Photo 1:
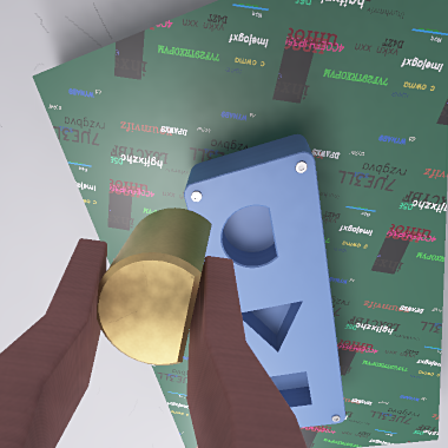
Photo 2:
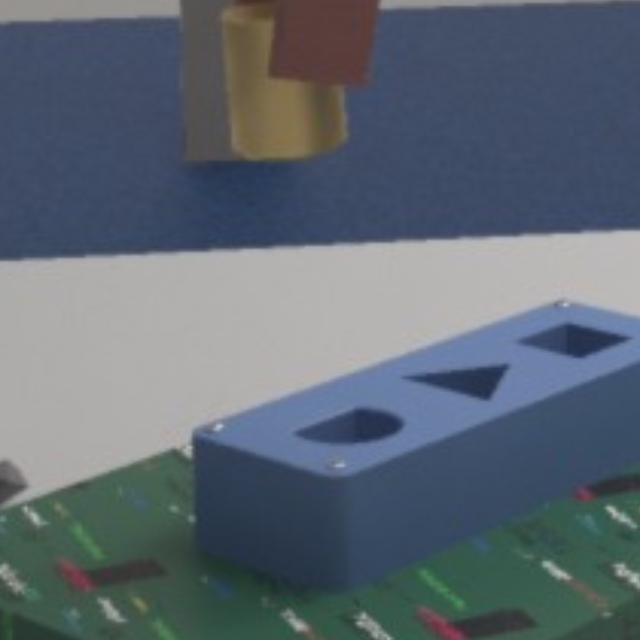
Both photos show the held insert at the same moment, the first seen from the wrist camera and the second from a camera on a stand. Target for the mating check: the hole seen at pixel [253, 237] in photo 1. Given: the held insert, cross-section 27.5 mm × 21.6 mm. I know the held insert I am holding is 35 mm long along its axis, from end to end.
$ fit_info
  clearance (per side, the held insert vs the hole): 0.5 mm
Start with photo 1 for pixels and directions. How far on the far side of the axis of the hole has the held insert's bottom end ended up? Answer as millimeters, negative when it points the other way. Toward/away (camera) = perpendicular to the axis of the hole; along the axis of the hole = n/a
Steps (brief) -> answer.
Photo 1: leading end at (176, 256), hole at (253, 237)
Photo 2: leading end at (290, 146), hole at (347, 424)
Let g be the gap along the axis, d the offset away from photo 1's camera, and s the offset to the right in photo 1
s ≈ -25.8 mm
In photo 1 it looks 3.1 mm out along the axis: 0.39 g + 0.91 d + 0.14 s = 3.1
In photo 2 it looks 66.2 mm out along the axis: 0.95 g + 0.16 d + 0.29 s = 66.2
Solving: g = 82.3 mm, d = -27.9 mm
Final answer: -27.9

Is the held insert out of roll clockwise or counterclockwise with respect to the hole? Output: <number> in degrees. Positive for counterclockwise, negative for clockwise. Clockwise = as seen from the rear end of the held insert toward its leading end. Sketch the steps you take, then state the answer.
Across its leading end, its midline runs from (142, 250) to (210, 263)
Matched to the hole, that would run from (143, 264) to (209, 248)
So it's rolled about 26° clockwise
Final answer: -26

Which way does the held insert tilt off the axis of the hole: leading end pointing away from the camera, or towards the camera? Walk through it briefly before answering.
If it were straight, the held insert would be seen about 26° from end-on
It's seen about 22° from end-on
Its rear end leans 26 - 22 = 4° towards the camera, so its leading end points away from the camera
Final answer: Away

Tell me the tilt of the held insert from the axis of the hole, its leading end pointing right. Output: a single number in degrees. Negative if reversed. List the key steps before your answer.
Leading end at (176, 256)
30 mm back along its center line: (158, 305)
If it were straight, that would be at (160, 314)
The difference has a component of 2.2 px left
At about 4.41 px/mm, that's 2.2 / 4.41 = 0.5 mm
Its rear end leans asin(0.5 / 30) = 1° that way, so its leading end points right
Final answer: 1

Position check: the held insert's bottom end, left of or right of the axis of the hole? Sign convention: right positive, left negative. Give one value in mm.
-25.8

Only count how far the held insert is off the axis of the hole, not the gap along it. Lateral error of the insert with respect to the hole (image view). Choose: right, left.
Left
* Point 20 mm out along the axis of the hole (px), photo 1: (254, 257)
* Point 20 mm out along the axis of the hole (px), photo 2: (345, 350)
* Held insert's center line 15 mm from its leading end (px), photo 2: (285, 86)
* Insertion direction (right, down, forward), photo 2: [0.01, 0.99, 0.13]
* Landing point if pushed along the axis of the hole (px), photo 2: (296, 475)
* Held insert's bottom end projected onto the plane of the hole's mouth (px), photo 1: (198, 170)

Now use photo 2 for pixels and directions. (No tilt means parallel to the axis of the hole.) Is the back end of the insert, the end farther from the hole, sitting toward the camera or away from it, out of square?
Toward the camera

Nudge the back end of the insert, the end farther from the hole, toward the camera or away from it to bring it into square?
Away from it
